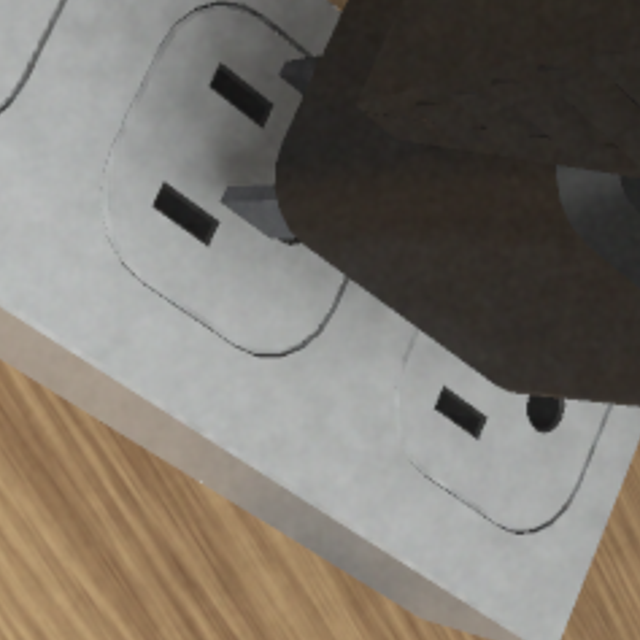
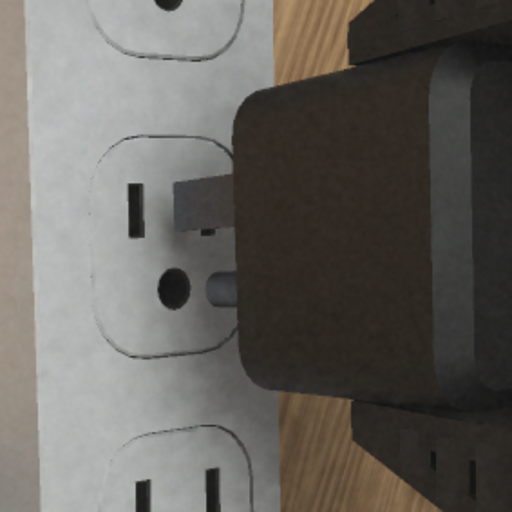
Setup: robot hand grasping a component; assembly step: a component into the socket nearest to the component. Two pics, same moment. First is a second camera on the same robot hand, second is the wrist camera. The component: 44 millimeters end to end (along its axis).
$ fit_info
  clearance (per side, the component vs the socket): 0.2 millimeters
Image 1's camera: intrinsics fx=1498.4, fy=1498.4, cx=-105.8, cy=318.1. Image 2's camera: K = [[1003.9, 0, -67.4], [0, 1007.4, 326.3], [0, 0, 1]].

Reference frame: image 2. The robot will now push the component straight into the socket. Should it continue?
Yes. It's lined up and straight, so push it straight in.

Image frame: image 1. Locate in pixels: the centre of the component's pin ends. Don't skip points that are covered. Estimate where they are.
(313, 179)

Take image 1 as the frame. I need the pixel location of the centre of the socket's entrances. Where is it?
(251, 182)

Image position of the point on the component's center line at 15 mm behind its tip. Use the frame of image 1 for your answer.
(443, 172)

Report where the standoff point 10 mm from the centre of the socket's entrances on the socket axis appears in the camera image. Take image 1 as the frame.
(327, 179)

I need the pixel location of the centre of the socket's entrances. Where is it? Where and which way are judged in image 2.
(173, 246)

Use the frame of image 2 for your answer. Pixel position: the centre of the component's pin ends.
(214, 245)

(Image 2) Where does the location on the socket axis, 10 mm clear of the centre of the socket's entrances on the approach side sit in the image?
(223, 245)

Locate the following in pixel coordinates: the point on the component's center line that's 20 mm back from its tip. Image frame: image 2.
(336, 237)

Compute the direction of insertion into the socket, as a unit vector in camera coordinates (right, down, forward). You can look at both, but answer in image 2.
[-0.45, -0.05, 0.89]

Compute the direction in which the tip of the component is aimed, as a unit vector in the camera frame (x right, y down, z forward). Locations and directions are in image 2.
[-0.45, -0.03, 0.89]

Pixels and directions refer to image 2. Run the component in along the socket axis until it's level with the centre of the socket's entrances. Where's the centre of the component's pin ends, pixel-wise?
(173, 246)

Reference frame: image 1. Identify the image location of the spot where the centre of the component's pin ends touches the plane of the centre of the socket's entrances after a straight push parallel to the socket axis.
(251, 182)
